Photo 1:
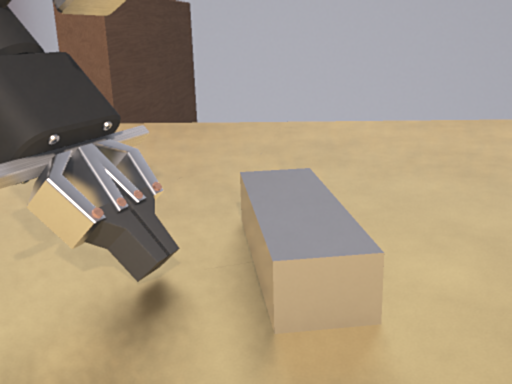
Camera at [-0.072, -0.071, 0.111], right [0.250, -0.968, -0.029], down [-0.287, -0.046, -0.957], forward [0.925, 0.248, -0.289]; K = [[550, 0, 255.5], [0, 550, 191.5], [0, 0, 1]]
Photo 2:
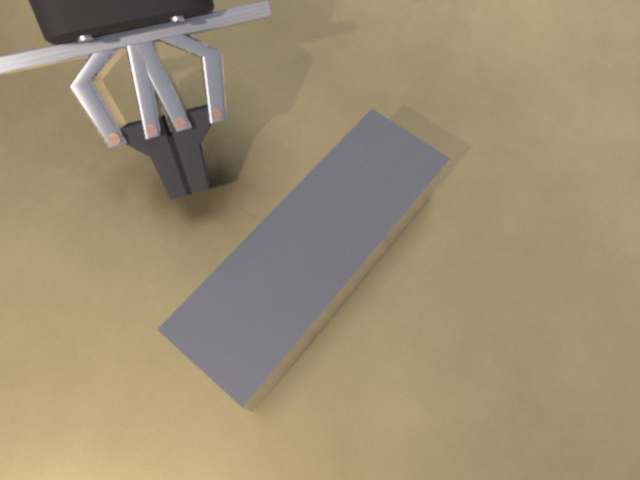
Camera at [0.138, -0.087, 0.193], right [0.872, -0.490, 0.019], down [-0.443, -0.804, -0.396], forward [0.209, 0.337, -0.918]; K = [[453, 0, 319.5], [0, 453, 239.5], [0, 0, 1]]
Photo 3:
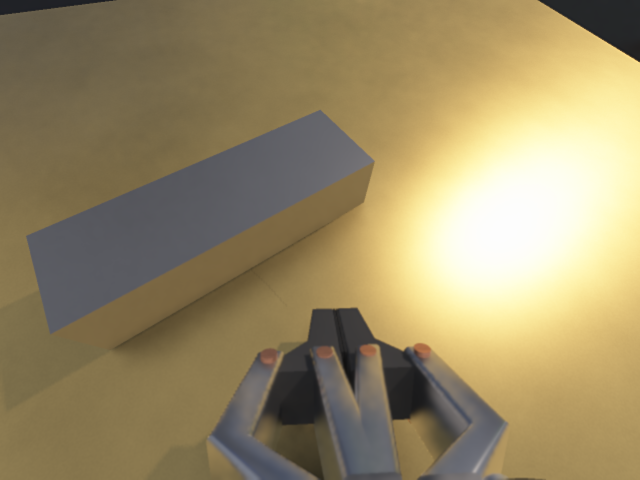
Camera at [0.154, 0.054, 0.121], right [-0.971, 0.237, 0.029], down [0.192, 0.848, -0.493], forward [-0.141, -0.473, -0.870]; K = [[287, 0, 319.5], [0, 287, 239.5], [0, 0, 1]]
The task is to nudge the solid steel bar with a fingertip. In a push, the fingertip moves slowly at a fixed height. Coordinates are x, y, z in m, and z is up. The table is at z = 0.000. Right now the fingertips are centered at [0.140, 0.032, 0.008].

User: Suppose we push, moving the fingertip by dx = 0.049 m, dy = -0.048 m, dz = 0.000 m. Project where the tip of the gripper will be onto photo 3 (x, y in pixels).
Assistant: [199, 245]

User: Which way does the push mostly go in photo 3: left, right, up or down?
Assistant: left

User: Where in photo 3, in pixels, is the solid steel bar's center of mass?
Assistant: [227, 215]

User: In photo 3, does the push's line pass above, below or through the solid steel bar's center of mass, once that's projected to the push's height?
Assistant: Below it

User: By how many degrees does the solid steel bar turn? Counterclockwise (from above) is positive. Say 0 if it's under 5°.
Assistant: -23

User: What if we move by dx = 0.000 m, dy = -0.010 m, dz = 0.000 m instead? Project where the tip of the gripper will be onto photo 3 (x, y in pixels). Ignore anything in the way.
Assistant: [328, 303]
